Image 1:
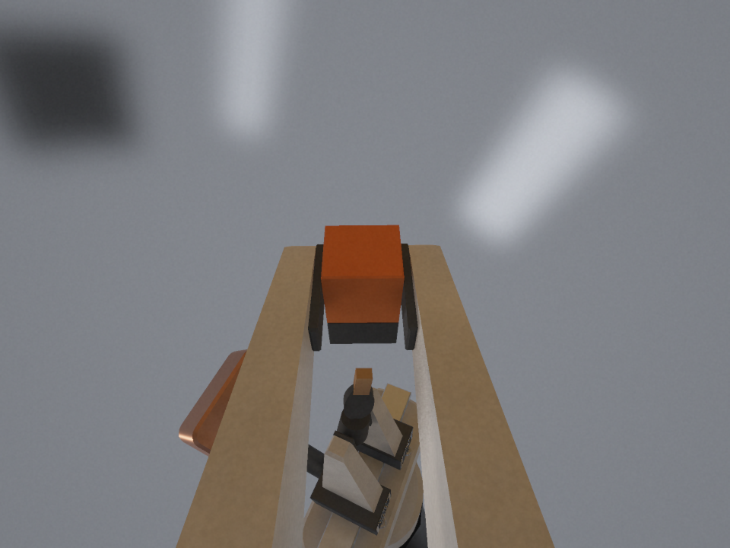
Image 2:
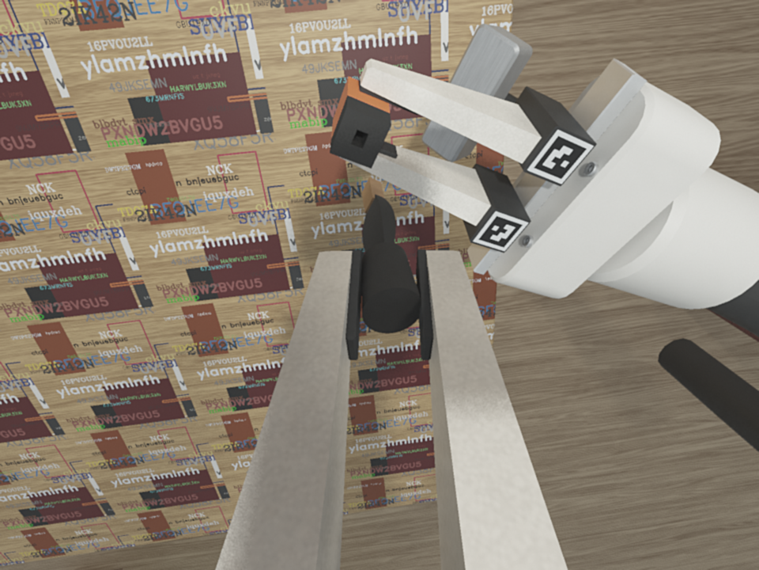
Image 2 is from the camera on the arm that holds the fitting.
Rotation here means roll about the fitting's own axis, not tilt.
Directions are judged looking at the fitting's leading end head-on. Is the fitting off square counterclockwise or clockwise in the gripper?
Counterclockwise

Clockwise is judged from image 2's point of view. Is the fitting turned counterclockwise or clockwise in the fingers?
Clockwise
